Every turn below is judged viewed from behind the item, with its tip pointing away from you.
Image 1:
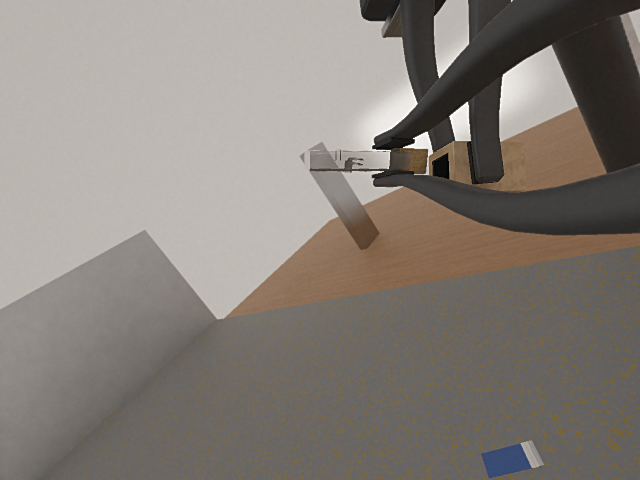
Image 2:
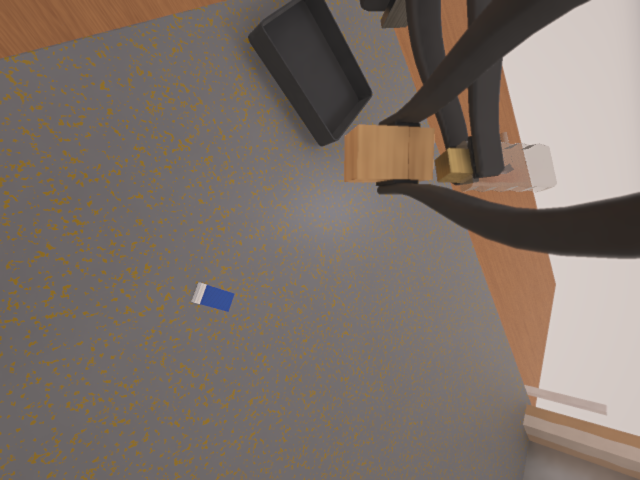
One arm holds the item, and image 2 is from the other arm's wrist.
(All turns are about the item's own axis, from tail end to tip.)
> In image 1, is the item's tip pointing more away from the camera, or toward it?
Away

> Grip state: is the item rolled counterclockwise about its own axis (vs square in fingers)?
No
